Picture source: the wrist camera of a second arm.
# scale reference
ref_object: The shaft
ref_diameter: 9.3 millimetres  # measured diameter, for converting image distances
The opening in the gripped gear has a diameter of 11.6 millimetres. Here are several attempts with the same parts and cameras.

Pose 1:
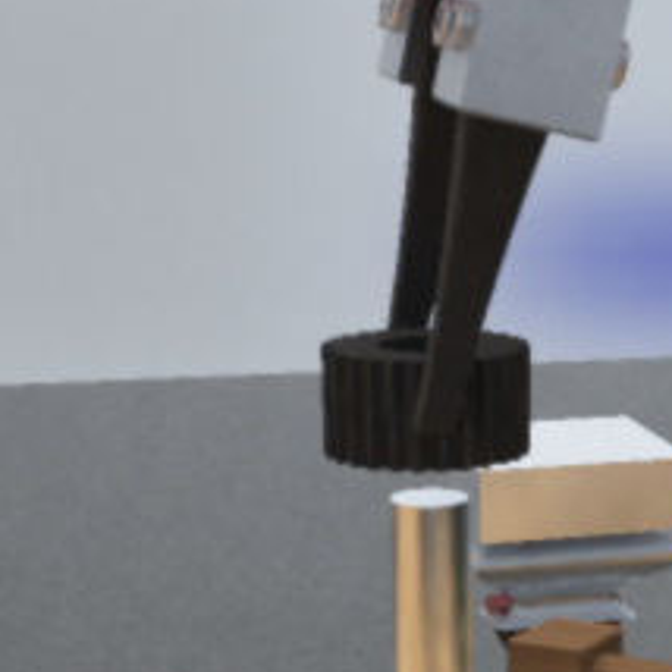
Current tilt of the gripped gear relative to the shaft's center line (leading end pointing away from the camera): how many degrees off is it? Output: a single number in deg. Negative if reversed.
0.0
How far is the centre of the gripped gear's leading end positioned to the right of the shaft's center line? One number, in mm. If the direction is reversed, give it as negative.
0.0
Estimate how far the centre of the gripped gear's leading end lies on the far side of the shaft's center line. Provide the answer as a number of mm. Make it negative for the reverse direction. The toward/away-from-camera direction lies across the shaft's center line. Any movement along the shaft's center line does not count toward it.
0.0
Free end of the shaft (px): [429, 497]
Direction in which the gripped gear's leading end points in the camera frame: [-0.02, 0.97, 0.25]

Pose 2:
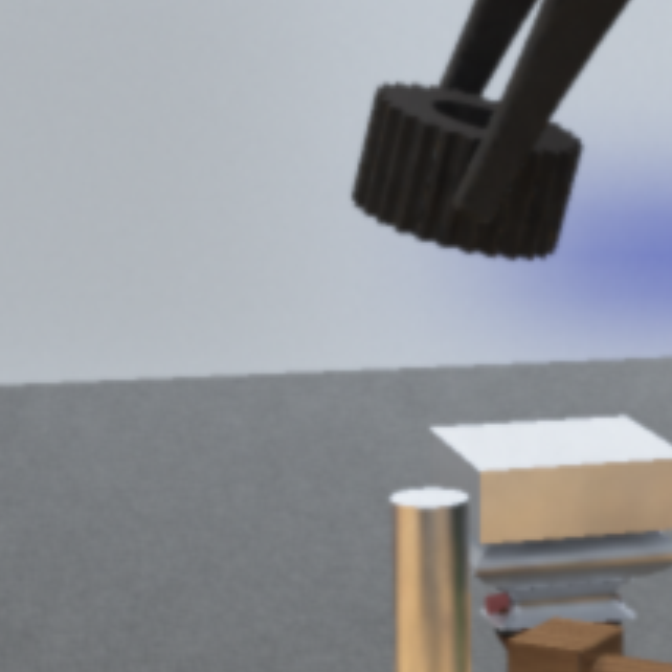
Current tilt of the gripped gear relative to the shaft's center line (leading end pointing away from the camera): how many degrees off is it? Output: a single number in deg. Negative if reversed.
8.1
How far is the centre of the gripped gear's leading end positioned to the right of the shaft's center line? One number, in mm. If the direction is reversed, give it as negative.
3.6
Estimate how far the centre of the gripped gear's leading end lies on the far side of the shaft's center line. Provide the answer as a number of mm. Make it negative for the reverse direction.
0.8
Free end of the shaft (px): [429, 497]
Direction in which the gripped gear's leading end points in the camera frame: [-0.29, 0.90, 0.33]

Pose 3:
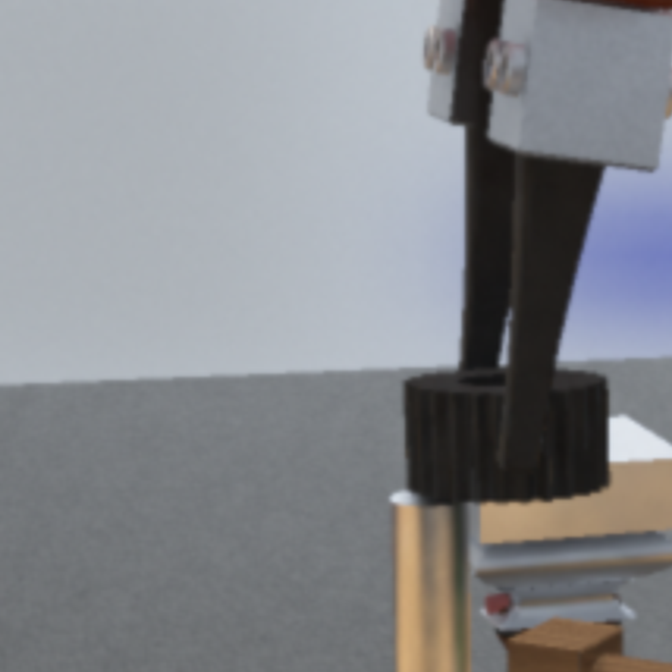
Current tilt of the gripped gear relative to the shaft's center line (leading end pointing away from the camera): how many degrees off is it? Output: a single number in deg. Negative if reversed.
-3.1
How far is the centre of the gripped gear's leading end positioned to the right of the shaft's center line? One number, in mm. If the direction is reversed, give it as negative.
9.5
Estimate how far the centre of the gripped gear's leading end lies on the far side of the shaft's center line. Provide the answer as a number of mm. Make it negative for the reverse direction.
1.3
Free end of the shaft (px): [429, 497]
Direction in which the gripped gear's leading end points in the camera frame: [0.00, 0.98, 0.20]

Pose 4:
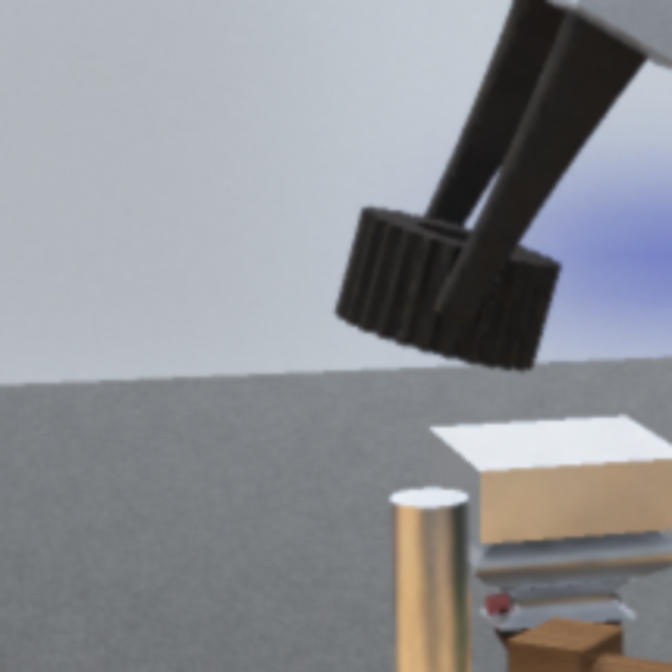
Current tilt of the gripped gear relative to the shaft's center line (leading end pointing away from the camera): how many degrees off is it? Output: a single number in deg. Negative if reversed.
-1.1
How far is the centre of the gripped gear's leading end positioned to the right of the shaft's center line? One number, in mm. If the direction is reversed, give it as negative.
1.0
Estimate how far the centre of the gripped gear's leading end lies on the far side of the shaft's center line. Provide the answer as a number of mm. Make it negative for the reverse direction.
5.0
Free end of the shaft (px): [429, 497]
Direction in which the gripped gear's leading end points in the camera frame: [-0.29, 0.94, 0.18]

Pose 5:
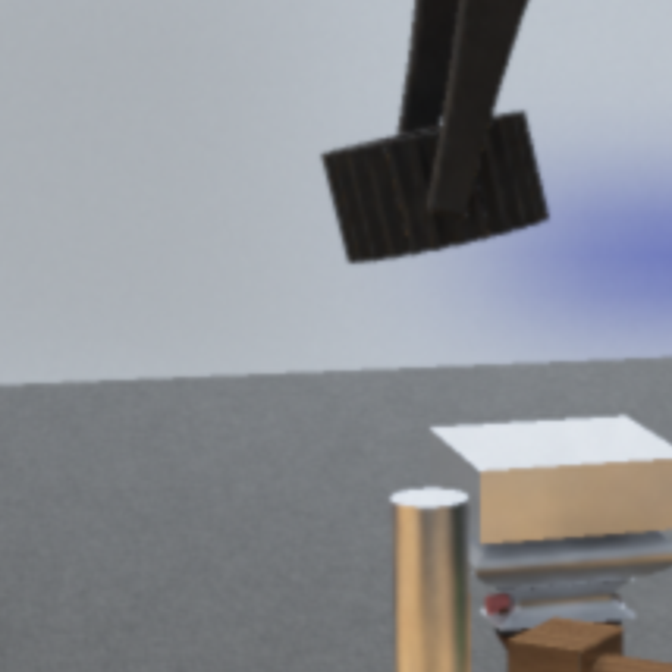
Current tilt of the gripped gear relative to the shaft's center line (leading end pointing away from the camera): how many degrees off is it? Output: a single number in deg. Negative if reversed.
-3.0
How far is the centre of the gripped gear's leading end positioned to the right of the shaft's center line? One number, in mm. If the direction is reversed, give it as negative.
3.0
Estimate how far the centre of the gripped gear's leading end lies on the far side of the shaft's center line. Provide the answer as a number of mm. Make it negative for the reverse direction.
4.7
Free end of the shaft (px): [429, 497]
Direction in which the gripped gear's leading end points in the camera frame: [0.20, 0.95, 0.23]

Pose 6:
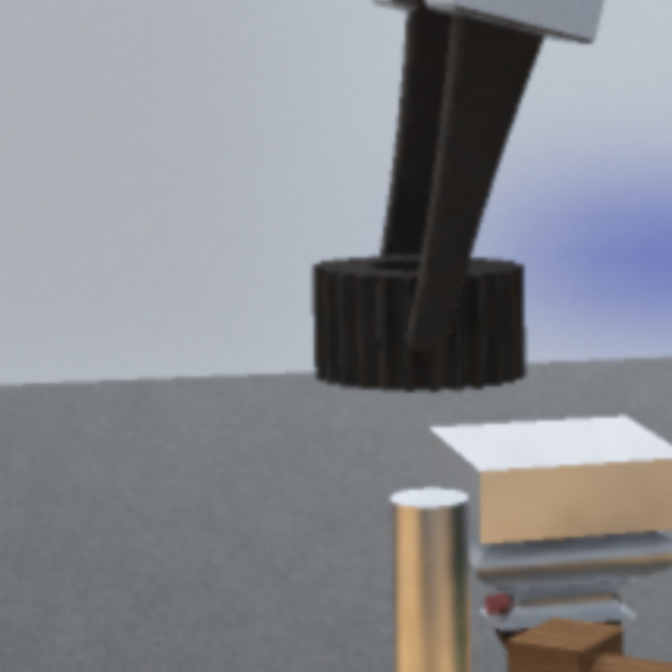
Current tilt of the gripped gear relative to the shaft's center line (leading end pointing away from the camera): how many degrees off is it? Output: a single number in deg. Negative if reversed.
-1.6
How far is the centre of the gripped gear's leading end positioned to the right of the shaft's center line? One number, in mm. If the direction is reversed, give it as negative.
-0.7
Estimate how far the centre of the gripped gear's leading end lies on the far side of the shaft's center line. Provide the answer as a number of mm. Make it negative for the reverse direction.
-2.1
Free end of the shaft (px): [429, 497]
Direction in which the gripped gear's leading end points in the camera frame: [-0.02, 0.97, 0.23]

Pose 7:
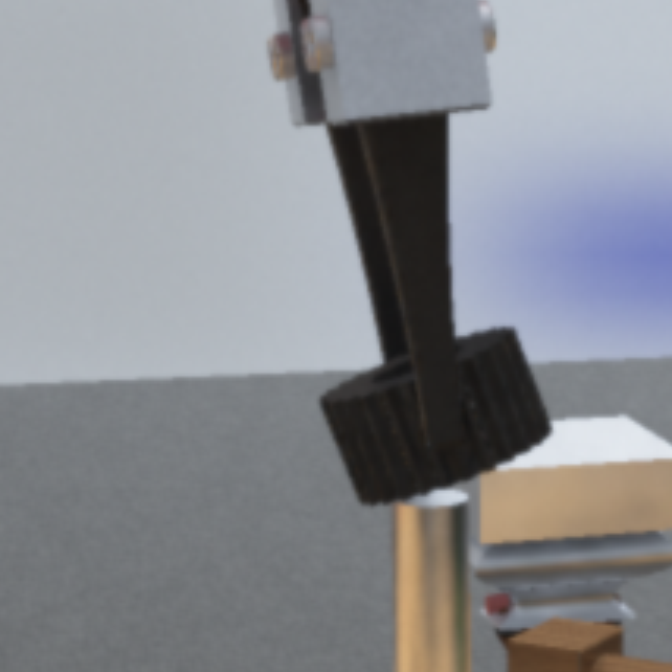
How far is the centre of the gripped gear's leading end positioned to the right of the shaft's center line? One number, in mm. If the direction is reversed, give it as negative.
3.3
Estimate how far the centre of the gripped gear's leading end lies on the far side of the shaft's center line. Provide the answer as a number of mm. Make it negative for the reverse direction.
-2.6
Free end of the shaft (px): [429, 497]
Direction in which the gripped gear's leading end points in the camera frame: [0.32, 0.91, 0.26]

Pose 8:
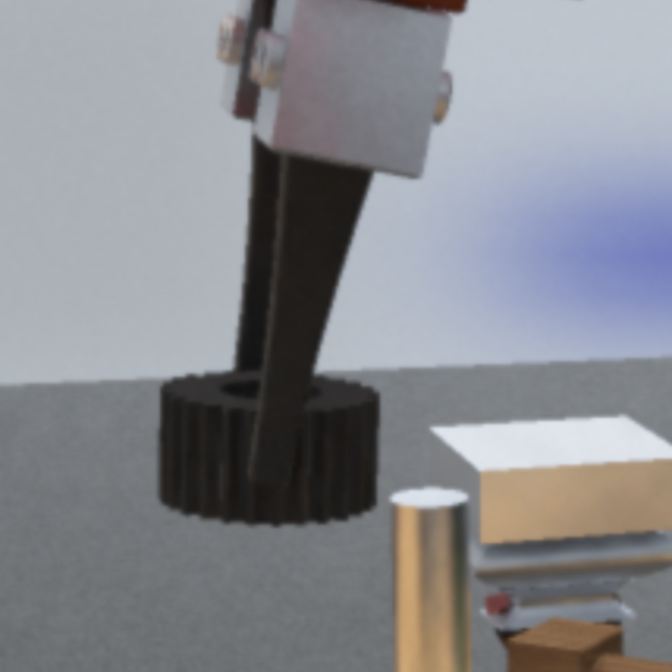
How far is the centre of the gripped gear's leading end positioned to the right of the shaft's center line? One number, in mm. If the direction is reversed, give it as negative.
-18.5
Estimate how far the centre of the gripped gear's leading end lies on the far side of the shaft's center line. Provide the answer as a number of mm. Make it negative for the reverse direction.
-8.3
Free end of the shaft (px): [429, 497]
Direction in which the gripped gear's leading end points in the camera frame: [-0.08, 0.97, 0.25]
